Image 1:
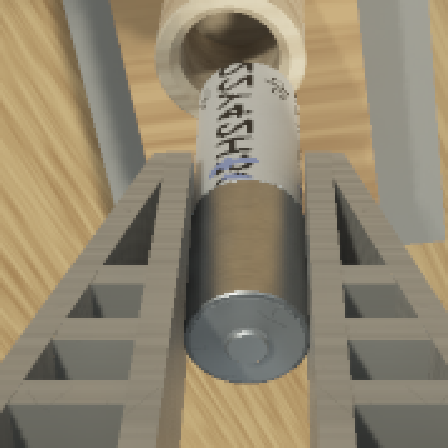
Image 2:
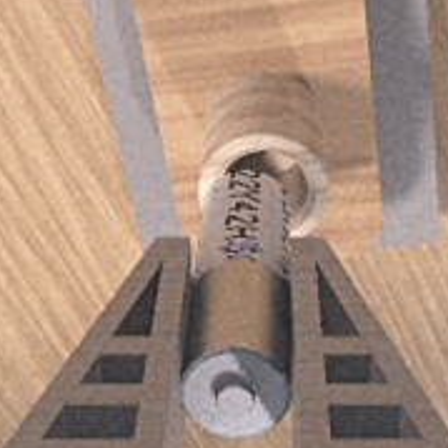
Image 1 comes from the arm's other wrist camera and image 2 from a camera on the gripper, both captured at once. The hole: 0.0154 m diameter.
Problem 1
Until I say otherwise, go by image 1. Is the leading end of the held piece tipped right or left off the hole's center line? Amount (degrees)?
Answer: Left, 1°

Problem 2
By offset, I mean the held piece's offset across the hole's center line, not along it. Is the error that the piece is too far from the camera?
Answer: Yes

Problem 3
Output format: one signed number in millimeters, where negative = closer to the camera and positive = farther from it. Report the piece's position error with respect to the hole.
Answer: 2.1

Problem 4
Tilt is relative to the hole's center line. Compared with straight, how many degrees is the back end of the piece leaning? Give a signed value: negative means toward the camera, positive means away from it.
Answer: +2°
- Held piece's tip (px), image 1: (248, 103)
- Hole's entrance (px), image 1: (229, 62)
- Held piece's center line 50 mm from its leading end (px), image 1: (247, 341)
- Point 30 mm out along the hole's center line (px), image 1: (222, 169)
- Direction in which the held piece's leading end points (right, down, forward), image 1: [-0.02, -0.58, 0.82]
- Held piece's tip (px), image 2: (246, 207)
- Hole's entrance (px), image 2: (264, 193)
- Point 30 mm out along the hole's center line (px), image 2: (264, 293)
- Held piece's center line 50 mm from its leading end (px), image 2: (235, 395)
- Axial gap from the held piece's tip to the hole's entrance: 8.5 mm
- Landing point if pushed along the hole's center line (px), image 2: (247, 182)
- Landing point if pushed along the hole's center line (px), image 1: (249, 75)
